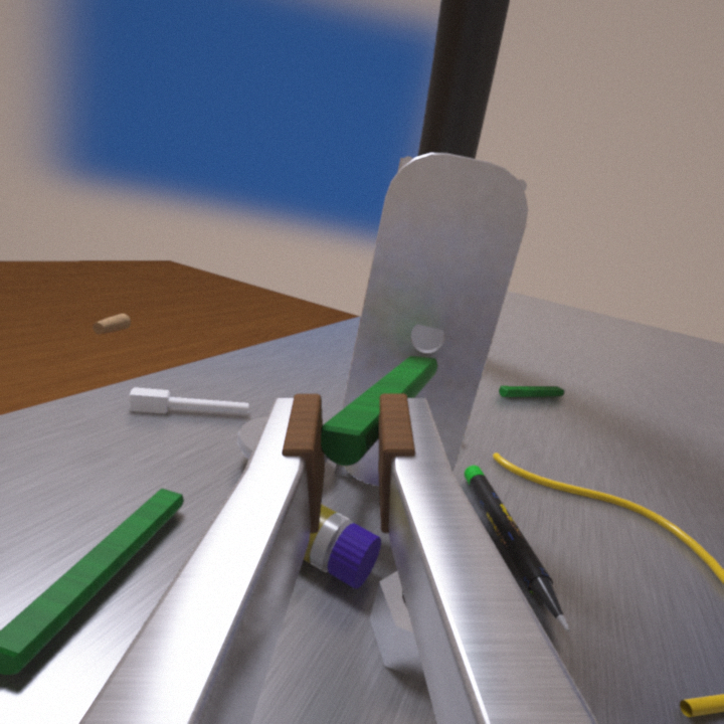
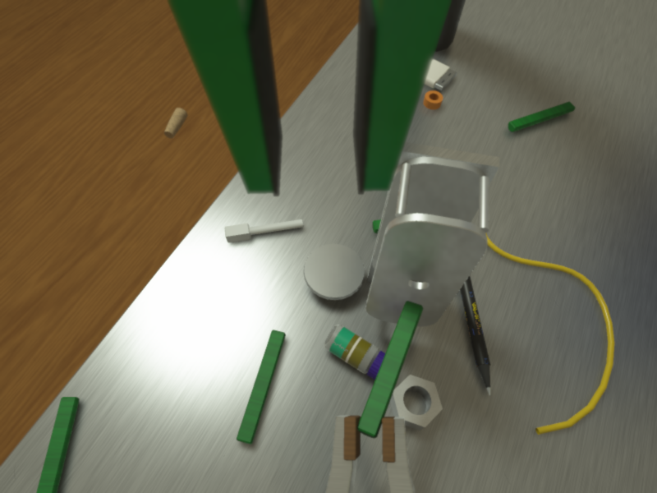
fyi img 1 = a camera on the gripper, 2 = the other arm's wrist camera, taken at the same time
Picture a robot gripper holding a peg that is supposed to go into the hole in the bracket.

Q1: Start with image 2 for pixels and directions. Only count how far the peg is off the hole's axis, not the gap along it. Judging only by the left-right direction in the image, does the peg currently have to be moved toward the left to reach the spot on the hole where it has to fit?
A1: No
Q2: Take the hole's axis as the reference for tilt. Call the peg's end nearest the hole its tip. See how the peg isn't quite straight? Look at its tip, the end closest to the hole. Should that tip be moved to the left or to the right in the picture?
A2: Left
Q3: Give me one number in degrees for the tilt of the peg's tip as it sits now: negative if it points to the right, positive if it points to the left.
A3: -13.2°
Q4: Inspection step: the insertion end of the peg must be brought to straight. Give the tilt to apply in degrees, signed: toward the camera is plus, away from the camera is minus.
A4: 2.3°
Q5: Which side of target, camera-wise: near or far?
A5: Far.
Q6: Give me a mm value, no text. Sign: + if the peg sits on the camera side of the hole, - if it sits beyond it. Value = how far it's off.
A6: -8.8
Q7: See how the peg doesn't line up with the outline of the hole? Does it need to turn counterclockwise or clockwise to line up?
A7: clockwise
